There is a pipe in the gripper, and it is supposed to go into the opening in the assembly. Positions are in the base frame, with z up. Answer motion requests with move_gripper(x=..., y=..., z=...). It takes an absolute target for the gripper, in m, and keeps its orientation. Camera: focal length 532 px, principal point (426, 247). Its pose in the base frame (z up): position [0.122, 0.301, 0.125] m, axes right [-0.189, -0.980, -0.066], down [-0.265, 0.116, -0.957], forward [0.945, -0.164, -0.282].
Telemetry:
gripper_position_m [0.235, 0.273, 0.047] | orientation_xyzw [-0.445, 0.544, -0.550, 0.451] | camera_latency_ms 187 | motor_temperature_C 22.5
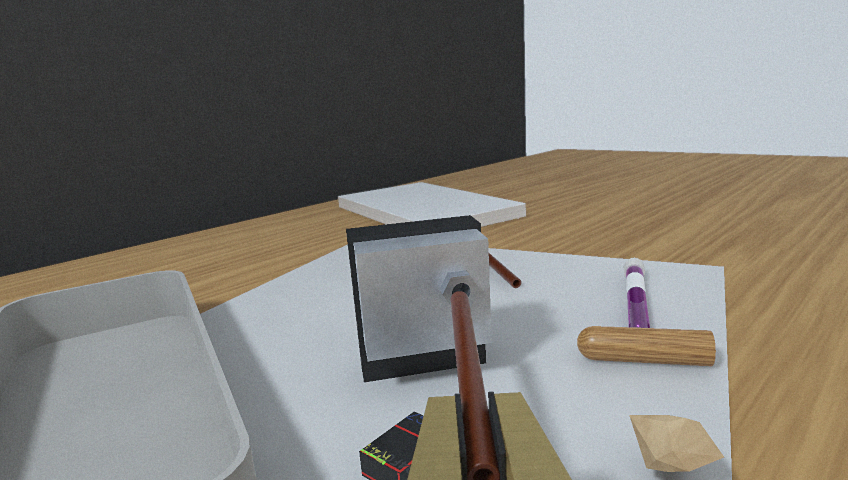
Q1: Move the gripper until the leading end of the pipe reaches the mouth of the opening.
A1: move_gripper(x=0.244, y=0.270, z=0.047)
